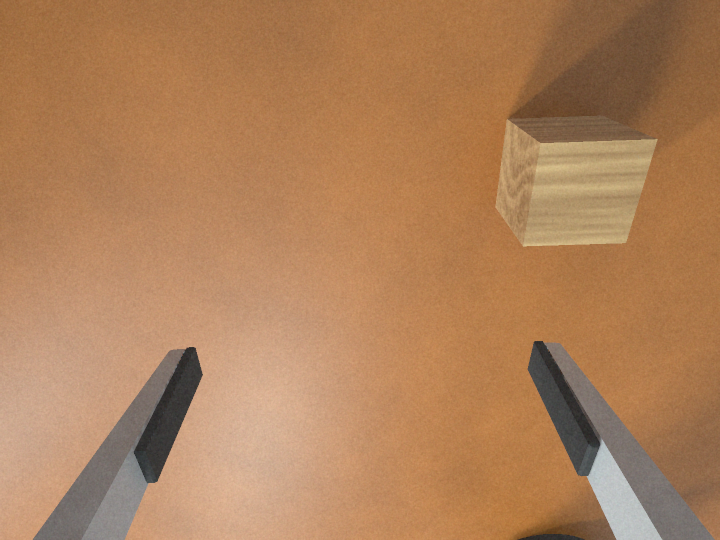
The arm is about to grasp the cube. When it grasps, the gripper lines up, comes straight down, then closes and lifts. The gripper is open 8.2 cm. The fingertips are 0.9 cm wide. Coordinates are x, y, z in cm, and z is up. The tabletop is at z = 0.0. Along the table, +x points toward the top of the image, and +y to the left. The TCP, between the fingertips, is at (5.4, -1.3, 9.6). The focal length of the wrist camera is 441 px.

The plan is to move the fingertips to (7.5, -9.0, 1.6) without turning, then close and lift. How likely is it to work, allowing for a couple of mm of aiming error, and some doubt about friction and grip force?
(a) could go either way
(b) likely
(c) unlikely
b
